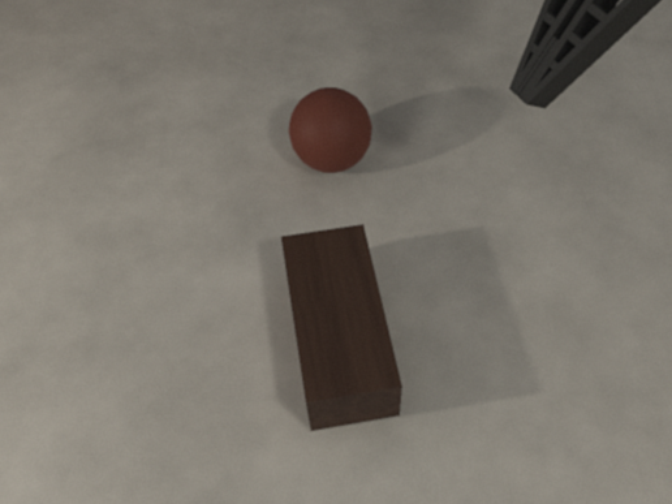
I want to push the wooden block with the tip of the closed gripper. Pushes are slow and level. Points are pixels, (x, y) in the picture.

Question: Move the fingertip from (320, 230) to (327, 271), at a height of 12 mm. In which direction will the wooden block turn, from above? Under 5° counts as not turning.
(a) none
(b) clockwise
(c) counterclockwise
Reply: a
